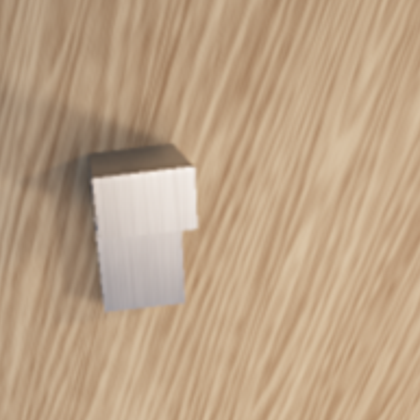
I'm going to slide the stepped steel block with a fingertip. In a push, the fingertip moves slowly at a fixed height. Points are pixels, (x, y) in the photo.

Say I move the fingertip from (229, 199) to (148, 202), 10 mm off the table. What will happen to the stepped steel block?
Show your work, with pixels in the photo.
In the photo, it goes mostly left.
The center of mass is at (138, 210). Projected to the push's height, it's at (136, 203).
The push's line passes through the center of mass.
Pushing left, through the center of mass, slides it with almost no turn.
Answer: It slides along with almost no turn.
